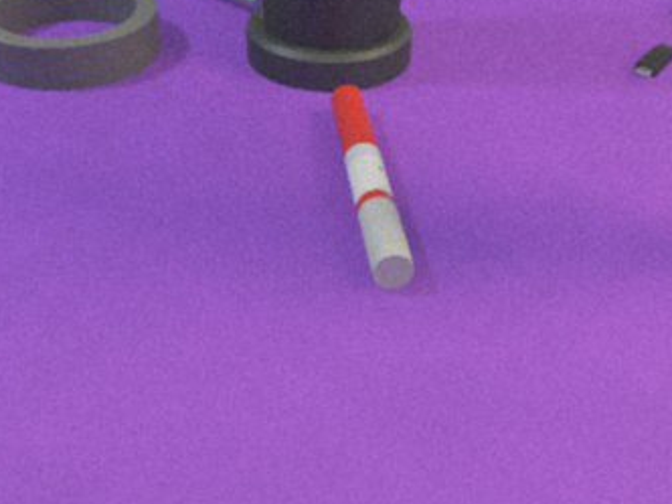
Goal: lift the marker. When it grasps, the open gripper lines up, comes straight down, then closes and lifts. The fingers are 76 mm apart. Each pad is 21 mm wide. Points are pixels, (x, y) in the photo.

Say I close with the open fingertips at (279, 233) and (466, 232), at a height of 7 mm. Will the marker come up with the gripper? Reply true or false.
true
